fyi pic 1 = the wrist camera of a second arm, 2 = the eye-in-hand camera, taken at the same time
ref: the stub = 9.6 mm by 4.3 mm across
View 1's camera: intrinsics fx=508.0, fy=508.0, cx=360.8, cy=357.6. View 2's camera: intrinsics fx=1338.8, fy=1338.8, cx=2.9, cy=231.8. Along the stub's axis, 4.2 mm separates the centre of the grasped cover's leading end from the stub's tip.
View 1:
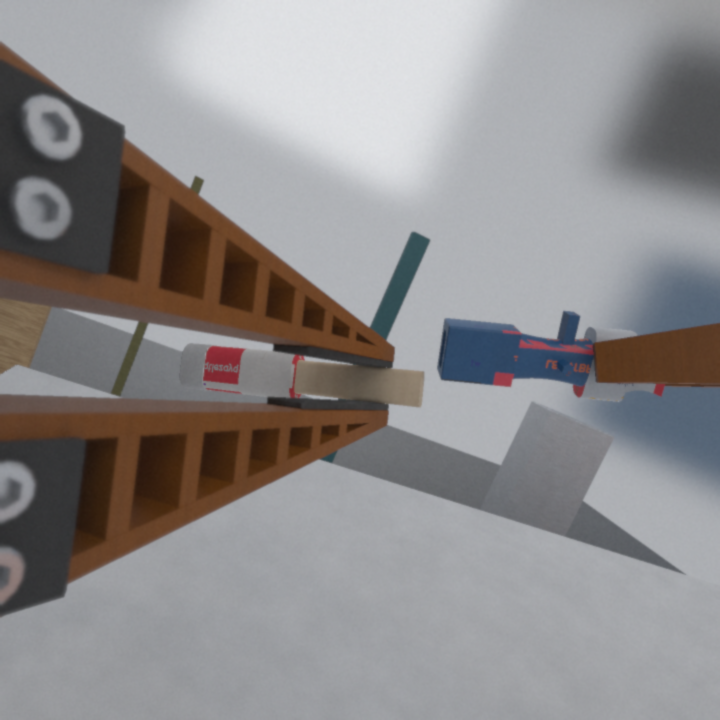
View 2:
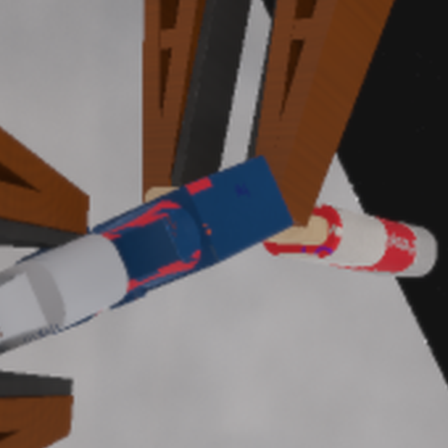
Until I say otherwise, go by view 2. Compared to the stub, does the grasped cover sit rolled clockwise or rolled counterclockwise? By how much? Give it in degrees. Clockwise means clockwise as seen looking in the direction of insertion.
Counterclockwise, 21 deg
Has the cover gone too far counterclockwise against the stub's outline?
Yes
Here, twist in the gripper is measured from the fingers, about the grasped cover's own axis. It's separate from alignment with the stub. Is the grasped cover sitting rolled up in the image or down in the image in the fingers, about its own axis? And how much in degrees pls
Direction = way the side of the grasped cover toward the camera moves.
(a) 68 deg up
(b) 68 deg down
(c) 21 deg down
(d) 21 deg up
d
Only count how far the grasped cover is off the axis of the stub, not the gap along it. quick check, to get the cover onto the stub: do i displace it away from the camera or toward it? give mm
away from the camera, 11 mm
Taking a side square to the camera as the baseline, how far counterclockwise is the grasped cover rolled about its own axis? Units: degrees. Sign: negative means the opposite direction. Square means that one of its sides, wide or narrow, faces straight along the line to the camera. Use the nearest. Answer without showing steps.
-1
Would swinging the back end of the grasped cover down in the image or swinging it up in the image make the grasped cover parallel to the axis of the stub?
Up
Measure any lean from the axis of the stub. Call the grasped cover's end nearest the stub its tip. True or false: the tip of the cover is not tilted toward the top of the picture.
False
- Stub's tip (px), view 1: (421, 389)
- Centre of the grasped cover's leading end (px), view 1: (442, 348)
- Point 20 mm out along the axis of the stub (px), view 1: (500, 397)
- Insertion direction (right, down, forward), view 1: [-0.94, -0.08, 0.33]
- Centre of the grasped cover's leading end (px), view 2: (232, 209)
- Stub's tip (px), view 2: (174, 203)
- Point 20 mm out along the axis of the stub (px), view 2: (86, 184)
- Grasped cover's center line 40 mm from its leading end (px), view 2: (38, 296)
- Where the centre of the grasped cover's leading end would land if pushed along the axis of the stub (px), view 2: (248, 213)
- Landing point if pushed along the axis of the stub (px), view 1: (426, 347)
